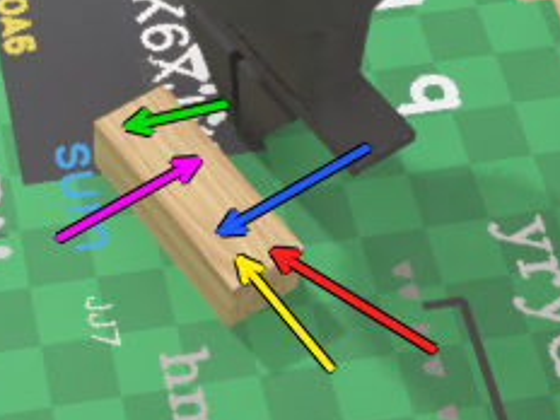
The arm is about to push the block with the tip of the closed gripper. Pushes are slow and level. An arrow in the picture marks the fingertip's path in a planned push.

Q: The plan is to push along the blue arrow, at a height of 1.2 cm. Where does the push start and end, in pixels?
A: From (366, 147) to (222, 231)

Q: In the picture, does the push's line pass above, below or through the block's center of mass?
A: Below it

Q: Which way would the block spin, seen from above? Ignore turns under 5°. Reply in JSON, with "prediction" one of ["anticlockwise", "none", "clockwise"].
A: {"prediction": "clockwise"}
